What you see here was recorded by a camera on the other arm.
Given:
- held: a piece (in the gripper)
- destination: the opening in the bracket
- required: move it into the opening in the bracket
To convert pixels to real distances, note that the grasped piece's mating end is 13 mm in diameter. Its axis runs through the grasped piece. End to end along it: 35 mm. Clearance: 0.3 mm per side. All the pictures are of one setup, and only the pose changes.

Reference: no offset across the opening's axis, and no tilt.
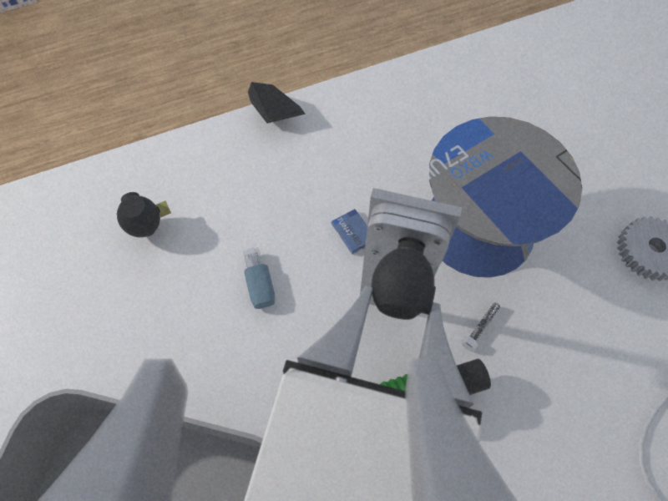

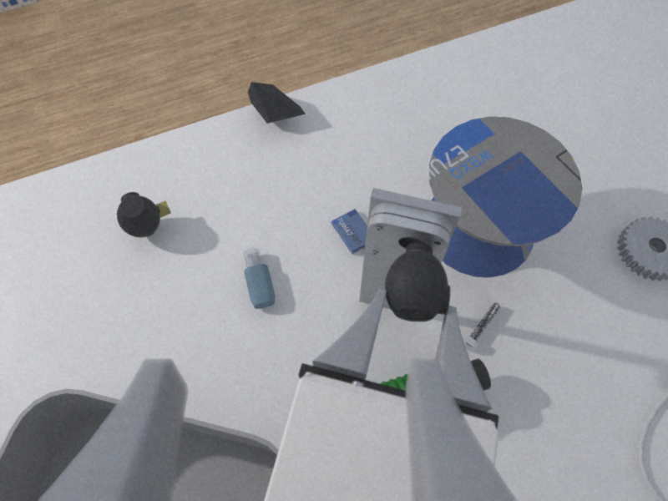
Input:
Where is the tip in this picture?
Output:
(419, 248)

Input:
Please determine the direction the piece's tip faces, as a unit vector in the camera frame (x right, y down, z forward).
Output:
[0.14, -0.89, 0.43]

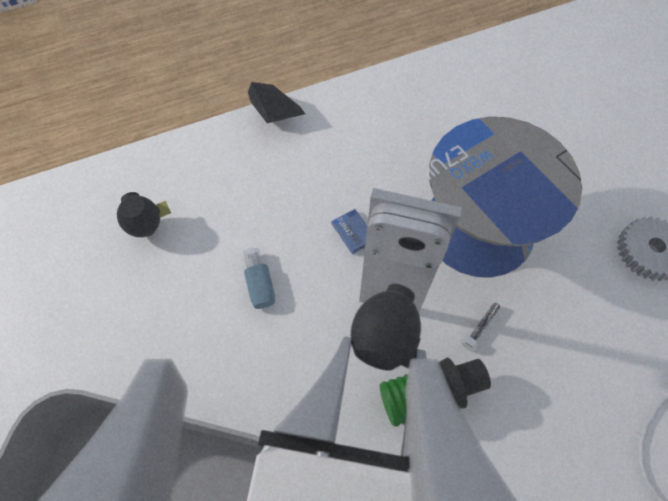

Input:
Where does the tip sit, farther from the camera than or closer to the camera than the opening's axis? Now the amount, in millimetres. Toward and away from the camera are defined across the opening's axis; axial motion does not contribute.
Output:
Closer, 11.0 mm

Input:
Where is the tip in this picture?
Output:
(401, 291)

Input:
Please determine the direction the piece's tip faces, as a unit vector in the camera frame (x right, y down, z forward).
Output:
[0.40, -0.80, 0.46]

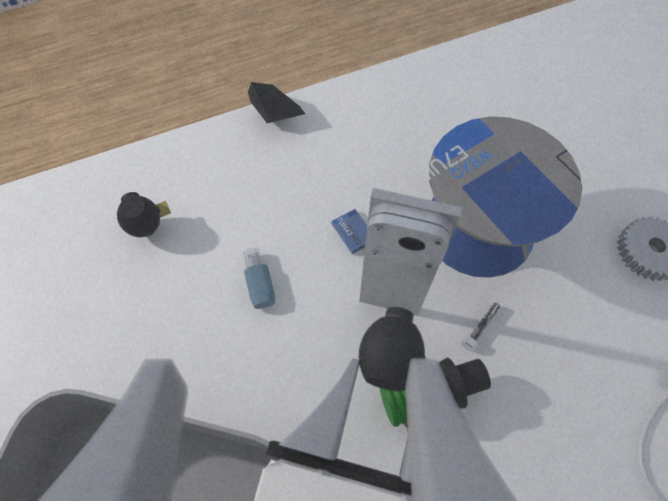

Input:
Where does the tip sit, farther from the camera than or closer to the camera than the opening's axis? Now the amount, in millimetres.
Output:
Farther, 2.6 mm

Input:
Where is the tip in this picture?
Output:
(400, 312)

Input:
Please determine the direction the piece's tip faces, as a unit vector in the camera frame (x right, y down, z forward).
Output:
[0.24, -0.88, 0.42]
